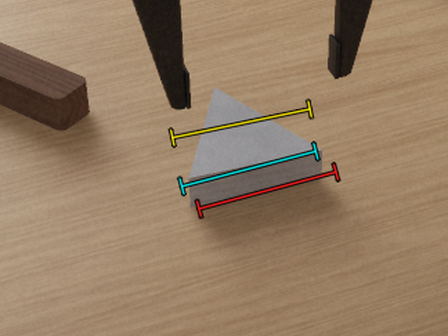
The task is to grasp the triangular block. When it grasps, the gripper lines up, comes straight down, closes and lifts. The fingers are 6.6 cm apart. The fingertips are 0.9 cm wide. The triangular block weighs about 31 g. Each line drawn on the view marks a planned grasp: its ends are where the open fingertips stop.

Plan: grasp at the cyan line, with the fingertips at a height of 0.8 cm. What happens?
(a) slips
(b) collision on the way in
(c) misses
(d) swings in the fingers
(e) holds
e
